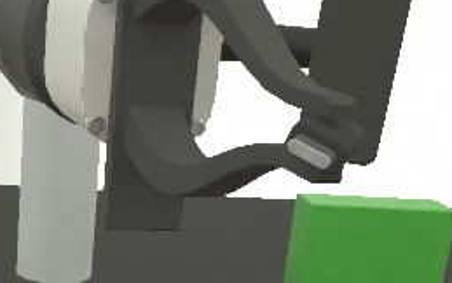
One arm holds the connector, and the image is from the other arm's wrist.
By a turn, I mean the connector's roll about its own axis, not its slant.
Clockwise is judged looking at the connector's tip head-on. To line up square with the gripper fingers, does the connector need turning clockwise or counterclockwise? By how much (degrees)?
20 degrees counterclockwise

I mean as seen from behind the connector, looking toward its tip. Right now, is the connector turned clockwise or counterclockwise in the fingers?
counterclockwise
